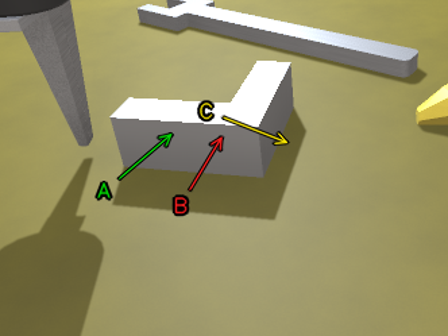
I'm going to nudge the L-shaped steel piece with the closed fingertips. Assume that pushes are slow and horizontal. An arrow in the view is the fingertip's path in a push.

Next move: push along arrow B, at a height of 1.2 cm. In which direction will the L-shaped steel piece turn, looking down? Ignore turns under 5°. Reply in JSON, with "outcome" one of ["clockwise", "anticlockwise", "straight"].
{"outcome": "straight"}
